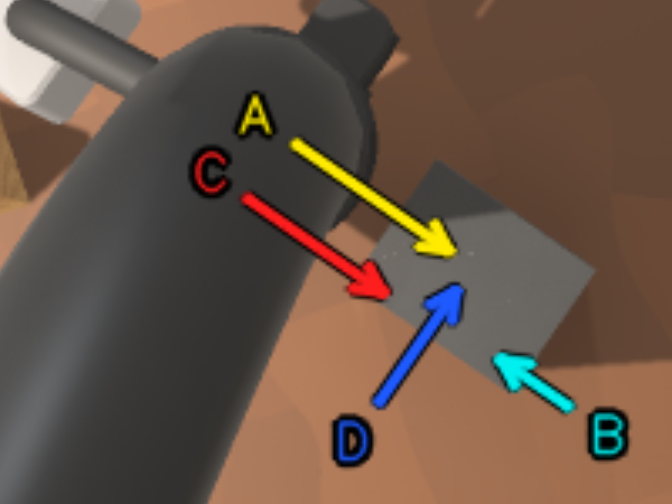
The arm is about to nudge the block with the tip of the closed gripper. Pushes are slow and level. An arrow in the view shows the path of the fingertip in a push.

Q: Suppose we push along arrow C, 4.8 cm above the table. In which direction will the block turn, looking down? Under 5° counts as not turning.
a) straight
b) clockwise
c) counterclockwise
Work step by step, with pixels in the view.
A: The push goes from [247, 198] to [383, 292].
In the view, it goes mostly right.
The center of mass is at [472, 270].
The push's line passes below the center of mass.
Pushing right, below the center of mass, turns it counterclockwise.
Answer: c
